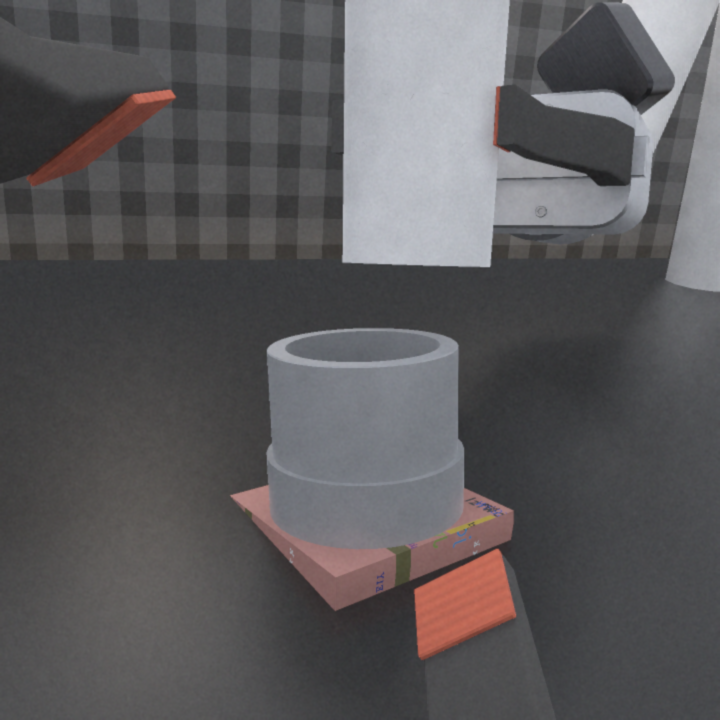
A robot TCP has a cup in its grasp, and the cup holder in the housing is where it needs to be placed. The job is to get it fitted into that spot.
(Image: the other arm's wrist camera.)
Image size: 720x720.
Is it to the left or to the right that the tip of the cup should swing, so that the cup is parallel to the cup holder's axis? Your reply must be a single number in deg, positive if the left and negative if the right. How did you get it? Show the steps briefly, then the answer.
Tip at [415, 264]
50 mm back along its center line: [422, 105]
If it were straight, that would be at [414, 103]
The difference has a component of 8.4 px to the right
At about 3.19 px/mm, that's 8.4 / 3.19 = 2.6 mm
Its tail end leans asin(2.6 / 50) = 3° that way, so its tip points to the left
Answer: -3

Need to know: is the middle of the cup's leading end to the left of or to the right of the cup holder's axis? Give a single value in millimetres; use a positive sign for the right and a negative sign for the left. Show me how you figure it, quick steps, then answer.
Tip at [415, 264], cup holder at [362, 344]
Gap along the axis ≈ 24.7 mm
Pushed straight in, it lands at [416, 338]
Its miss has a component of 54.1 px to the right
Scale that way ≈ 3.04 px/mm
Offset = 54.1 / 3.04 = 17.8 mm
Answer: +17.8

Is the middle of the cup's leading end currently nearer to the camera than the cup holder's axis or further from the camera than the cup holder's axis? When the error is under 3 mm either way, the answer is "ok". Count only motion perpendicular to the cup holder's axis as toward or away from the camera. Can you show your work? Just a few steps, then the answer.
Tip at [415, 264], cup holder at [362, 344]
Gap along the axis ≈ 24.7 mm
Pushed straight in, it lands at [416, 338]
Its miss has a component of 5.3 px further from the camera
Scale that way ≈ 0.59 px/mm
Offset = 5.3 / 0.59 = 9.0 mm
Answer: Further

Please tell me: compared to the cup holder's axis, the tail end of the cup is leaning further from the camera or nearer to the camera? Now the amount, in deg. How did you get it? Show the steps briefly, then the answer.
If it were straight, the cup would be seen about 85° from end-on
It's seen about 90° from end-on
Its tail end leans 90 - 85 = 5° further from the camera, so its tip points nearer to the camera
Answer: 5 deg further

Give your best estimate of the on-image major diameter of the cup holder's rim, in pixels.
155

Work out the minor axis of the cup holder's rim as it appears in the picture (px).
31

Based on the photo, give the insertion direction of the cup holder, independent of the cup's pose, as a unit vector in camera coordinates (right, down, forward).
[0.03, 0.98, 0.22]

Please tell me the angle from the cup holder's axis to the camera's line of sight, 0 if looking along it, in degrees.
79

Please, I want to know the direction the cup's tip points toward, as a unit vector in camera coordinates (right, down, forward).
[-0.03, 0.99, 0.14]
